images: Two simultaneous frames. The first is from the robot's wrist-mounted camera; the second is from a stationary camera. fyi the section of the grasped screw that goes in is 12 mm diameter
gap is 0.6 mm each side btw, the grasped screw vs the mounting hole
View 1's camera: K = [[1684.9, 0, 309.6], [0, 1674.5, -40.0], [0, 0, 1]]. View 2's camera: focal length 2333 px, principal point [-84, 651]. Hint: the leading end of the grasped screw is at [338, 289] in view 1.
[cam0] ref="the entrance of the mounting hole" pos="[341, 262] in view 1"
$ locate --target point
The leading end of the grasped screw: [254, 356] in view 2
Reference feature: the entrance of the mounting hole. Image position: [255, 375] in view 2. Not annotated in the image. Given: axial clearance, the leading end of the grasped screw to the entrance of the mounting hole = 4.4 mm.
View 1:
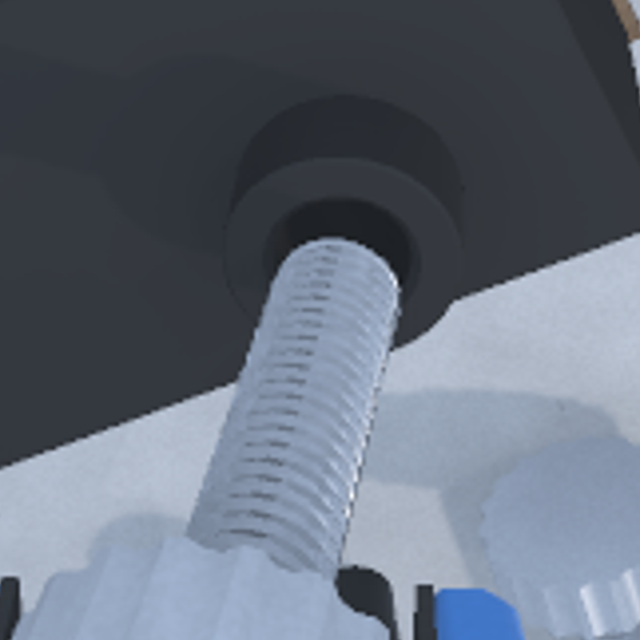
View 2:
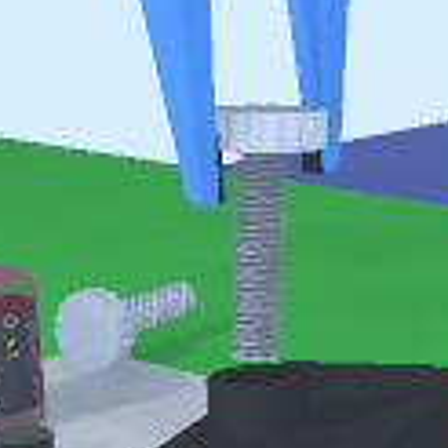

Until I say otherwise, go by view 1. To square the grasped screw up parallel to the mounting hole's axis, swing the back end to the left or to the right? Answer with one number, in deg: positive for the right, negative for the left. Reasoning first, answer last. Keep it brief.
Tip at [338, 289]
30 mm back along its center line: [273, 514]
If it were straight, that would be at [315, 519]
The difference has a component of 43.1 px to the left
At about 13.05 px/mm, that's 43.1 / 13.05 = 3.3 mm
Its back end leans asin(3.3 / 30) = 6° that way, so its tip points to the right
So: 6
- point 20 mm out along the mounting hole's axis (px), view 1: [327, 398]
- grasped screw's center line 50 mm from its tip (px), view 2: [263, 139]
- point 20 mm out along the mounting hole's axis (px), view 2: [251, 291]
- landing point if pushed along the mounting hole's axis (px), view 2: [255, 375]
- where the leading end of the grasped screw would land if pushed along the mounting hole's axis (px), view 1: [341, 262]
